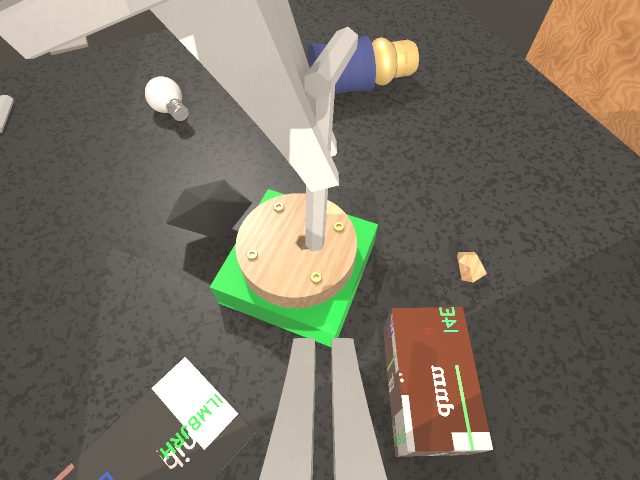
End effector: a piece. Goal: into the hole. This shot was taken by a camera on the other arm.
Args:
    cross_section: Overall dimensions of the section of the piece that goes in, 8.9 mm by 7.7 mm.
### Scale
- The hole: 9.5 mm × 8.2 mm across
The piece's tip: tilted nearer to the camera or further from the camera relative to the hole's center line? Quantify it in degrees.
8° nearer
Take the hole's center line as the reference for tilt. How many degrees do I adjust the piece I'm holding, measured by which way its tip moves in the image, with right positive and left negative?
3°
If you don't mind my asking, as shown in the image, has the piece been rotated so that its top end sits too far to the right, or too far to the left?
Its top end sits 3° too far to the right.
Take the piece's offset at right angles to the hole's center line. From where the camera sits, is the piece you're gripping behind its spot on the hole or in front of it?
In front
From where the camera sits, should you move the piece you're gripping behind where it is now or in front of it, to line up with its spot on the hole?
Behind
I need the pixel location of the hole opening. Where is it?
(305, 241)
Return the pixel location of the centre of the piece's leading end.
(315, 244)
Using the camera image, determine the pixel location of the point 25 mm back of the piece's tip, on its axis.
(316, 206)
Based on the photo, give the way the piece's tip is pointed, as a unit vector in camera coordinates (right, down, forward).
[-0.04, 0.64, 0.77]
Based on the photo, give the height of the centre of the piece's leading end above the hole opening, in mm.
20
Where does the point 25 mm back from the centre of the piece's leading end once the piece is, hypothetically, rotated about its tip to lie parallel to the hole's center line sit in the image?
(314, 213)
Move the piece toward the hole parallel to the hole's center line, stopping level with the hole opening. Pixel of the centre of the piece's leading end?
(315, 264)
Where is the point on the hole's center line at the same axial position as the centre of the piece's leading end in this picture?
(303, 220)
